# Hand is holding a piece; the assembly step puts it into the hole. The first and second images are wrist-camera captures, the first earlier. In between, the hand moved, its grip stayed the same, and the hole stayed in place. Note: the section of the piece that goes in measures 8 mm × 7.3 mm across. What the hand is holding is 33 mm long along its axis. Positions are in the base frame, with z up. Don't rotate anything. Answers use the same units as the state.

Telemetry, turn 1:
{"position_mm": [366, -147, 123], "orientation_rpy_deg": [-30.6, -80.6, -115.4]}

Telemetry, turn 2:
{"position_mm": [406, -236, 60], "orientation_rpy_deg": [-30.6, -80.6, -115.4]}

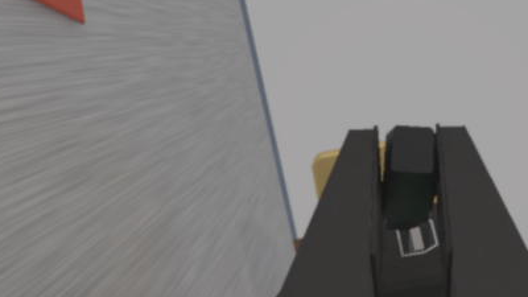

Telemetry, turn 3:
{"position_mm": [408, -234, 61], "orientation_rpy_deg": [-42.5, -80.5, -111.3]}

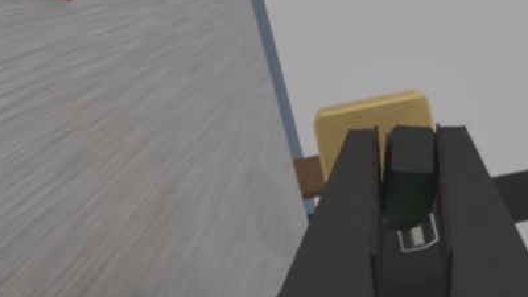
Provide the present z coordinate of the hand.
61
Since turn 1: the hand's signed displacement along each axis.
[42, -87, -62]
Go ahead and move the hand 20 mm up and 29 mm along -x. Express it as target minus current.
[-29, 0, 20]
